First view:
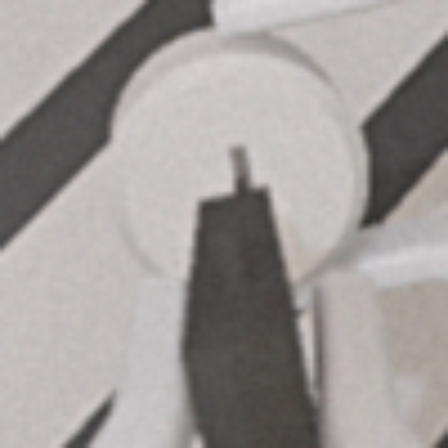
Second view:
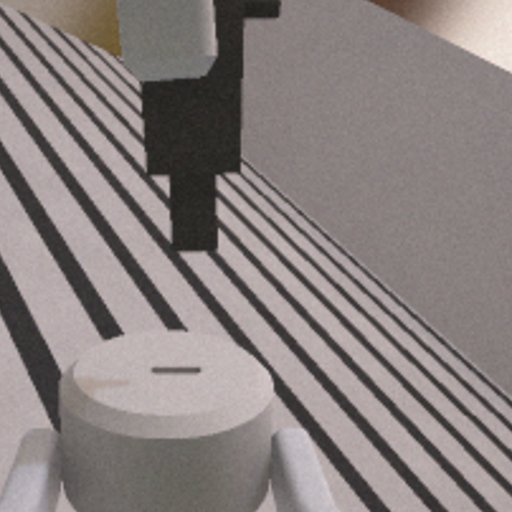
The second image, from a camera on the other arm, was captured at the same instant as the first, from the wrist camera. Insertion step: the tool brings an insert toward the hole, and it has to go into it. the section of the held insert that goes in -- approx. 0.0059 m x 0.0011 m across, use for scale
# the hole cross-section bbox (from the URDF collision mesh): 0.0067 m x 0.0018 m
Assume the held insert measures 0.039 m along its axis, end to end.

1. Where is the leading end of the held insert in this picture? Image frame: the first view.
[244, 206]
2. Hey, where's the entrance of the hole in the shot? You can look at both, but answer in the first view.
[243, 175]
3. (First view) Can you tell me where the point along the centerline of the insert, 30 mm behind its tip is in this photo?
[253, 366]
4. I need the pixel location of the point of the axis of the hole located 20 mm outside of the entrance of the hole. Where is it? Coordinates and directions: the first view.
[258, 242]
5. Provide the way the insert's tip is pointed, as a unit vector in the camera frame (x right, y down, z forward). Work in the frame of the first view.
[-0.04, -0.19, 0.98]
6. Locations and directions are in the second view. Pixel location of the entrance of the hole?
[175, 369]
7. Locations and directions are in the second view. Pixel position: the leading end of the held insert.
[194, 250]
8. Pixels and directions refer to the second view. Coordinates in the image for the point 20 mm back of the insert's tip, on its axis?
[190, 93]
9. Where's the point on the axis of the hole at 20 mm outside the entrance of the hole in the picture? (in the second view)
[176, 225]
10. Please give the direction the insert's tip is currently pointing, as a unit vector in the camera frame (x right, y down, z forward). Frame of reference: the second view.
[0.03, 0.98, 0.20]
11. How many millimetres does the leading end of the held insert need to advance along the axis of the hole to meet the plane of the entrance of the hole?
16.4 mm
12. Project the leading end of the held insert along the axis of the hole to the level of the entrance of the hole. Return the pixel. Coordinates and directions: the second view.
[193, 367]
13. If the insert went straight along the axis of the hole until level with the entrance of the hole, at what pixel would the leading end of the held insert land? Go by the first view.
[233, 155]
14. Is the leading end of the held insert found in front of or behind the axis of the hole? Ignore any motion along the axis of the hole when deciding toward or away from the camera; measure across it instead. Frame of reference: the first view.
In front
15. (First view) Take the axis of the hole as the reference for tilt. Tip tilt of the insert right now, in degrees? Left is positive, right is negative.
-3°
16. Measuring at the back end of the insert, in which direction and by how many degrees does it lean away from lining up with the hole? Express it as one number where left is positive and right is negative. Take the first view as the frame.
+3°
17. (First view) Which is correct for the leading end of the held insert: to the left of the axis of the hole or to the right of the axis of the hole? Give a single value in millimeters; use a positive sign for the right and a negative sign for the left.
-0.5
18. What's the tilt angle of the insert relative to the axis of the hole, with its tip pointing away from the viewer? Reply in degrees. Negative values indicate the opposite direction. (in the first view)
-2
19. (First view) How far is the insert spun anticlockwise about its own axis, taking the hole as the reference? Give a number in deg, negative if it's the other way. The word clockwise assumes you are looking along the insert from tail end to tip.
+1
